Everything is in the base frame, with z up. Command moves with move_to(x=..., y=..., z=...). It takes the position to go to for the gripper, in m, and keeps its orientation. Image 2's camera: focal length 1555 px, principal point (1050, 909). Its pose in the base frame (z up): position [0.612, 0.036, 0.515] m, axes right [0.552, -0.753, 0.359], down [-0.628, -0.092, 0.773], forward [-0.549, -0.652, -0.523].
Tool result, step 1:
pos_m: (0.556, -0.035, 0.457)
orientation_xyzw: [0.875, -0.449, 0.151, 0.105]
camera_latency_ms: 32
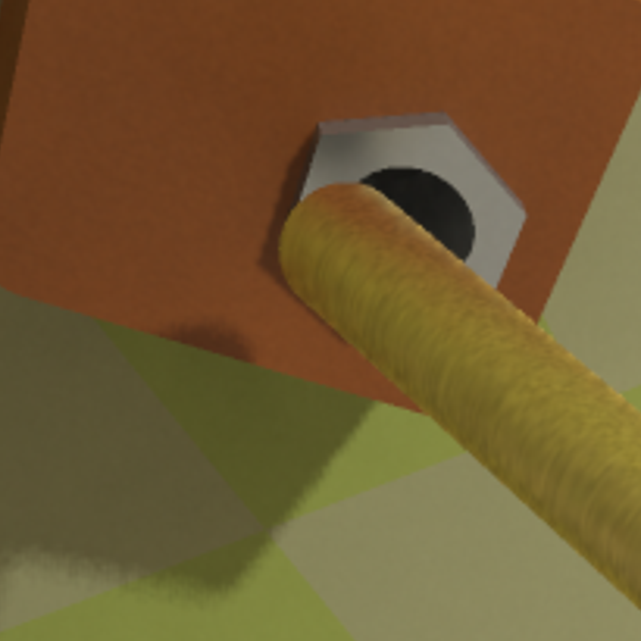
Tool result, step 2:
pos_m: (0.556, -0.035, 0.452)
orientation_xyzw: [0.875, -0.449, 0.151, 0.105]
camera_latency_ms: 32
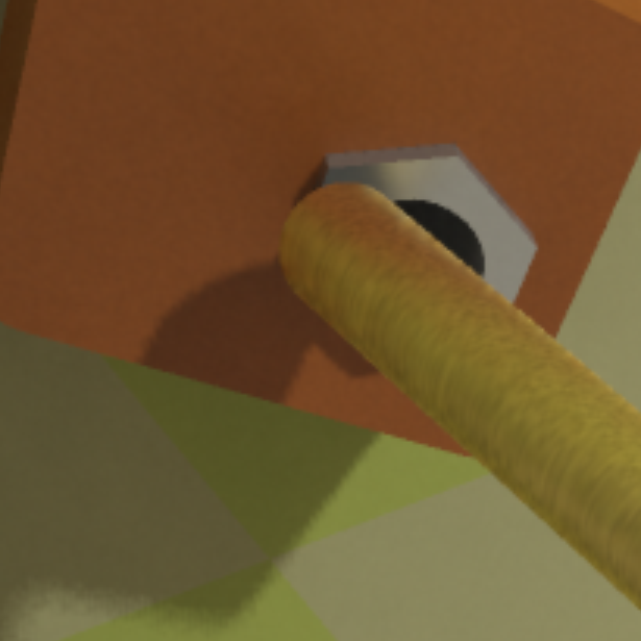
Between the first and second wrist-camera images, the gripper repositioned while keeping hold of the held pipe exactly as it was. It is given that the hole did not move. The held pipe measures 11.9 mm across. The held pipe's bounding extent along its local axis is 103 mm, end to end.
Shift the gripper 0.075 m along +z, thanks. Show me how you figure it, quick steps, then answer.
Now at (0.556, -0.035, 0.452)
Move by (0.000, 0.000, 0.075)
x: 0.556 + 0.000 = 0.556
y: -0.035 + 0.000 = -0.035
z: 0.452 + 0.075 = 0.527
Answer: move_to(x=0.556, y=-0.035, z=0.527)

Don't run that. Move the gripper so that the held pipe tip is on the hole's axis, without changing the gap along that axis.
move_to(x=0.554, y=-0.043, z=0.452)

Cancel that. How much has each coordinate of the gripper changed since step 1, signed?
(0.000, 0.000, -0.005)

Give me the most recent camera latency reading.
32 ms
